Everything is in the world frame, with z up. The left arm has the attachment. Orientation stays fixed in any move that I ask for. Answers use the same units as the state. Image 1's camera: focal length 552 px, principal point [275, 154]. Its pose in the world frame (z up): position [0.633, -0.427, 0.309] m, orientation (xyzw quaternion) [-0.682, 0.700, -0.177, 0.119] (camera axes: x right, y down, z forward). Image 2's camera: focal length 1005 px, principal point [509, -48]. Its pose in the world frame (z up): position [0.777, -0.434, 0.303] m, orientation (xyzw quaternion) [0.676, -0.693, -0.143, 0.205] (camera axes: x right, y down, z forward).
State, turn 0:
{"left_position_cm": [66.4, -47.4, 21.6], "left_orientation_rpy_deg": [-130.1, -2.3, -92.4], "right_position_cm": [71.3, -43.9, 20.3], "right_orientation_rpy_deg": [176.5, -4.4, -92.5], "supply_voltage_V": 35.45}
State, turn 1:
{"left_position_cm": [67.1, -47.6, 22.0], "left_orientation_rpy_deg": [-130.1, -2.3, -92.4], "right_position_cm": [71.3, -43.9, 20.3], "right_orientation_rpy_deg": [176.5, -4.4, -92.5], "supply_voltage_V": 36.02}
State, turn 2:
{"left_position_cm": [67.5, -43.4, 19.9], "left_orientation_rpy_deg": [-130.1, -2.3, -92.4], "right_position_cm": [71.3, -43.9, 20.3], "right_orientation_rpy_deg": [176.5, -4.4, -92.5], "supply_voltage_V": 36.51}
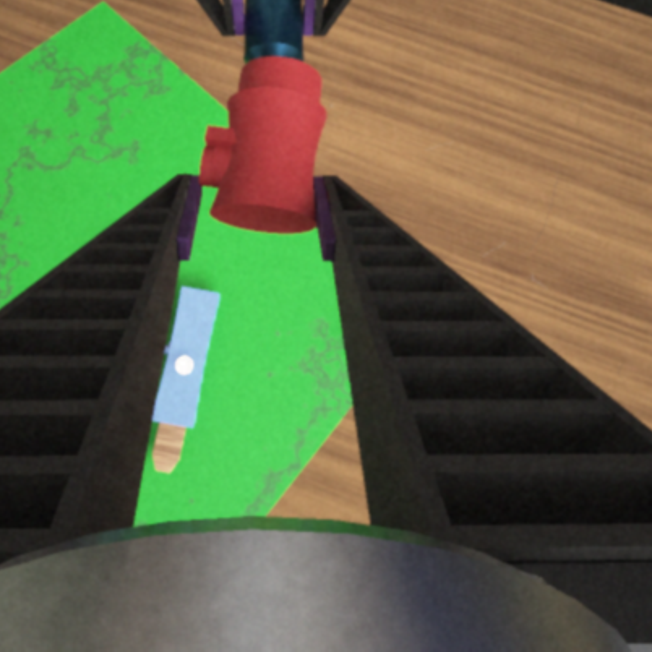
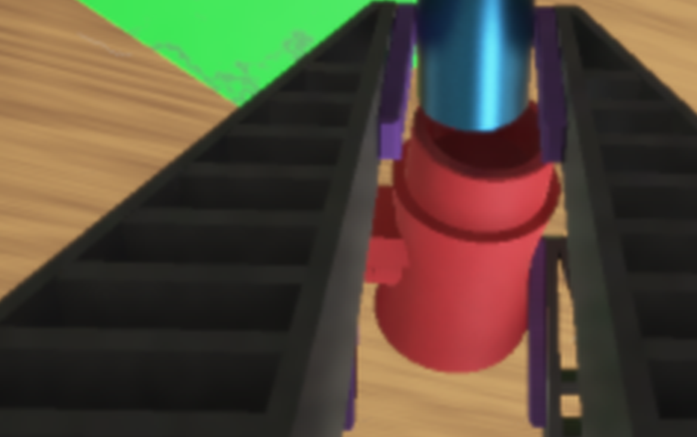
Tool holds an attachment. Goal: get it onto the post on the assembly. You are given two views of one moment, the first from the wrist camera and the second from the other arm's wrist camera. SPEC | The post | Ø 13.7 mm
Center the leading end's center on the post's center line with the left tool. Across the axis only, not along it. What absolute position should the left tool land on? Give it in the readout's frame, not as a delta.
[67.5, -43.2, 19.8]
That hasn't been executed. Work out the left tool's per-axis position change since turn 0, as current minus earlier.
[1.1, 4.0, -1.7]
